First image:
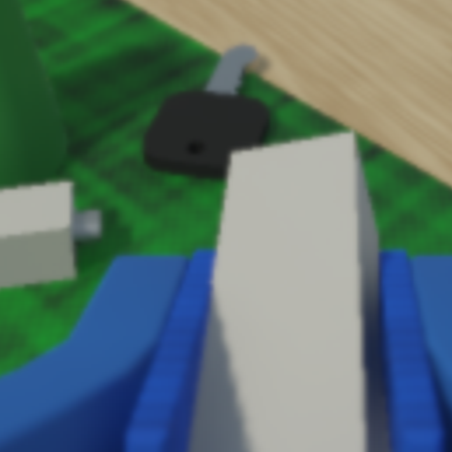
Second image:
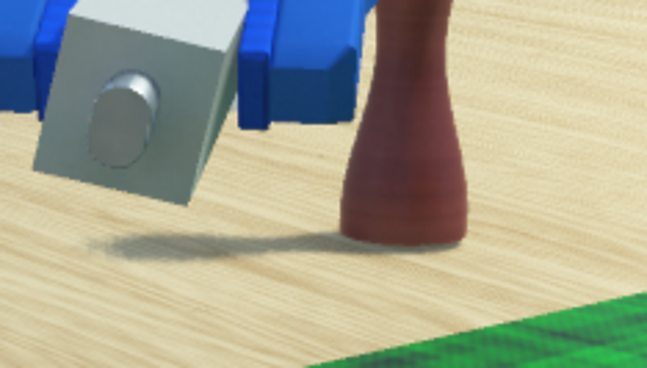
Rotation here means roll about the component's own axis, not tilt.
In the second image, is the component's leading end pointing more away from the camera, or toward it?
Toward

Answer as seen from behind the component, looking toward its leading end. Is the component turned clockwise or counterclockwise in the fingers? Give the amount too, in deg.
Counterclockwise, 11.7 deg

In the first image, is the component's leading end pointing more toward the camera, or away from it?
Away

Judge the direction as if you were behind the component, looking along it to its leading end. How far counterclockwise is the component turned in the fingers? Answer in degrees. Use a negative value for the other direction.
11.7
